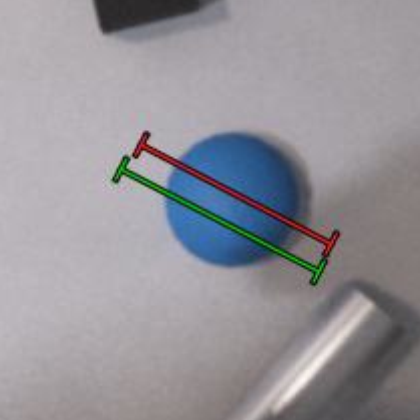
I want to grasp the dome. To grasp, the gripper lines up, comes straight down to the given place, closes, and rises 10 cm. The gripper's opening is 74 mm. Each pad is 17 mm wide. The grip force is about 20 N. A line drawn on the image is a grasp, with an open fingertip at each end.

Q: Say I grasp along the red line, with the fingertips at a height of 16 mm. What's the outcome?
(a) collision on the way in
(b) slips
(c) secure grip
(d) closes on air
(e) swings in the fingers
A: b
